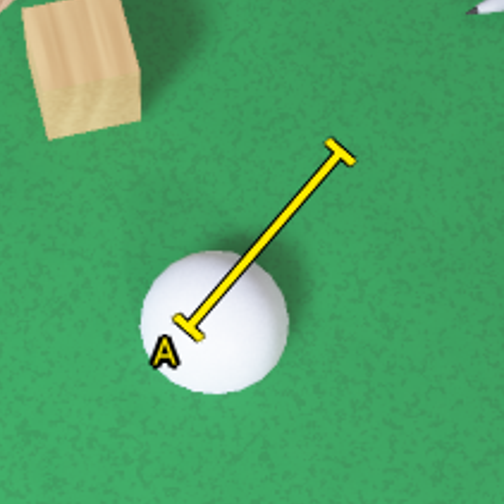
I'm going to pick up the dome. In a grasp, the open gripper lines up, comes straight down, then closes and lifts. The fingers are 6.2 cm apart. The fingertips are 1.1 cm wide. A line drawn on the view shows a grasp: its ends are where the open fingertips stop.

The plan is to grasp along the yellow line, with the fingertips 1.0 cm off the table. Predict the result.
A finger hits the dome on the way in.
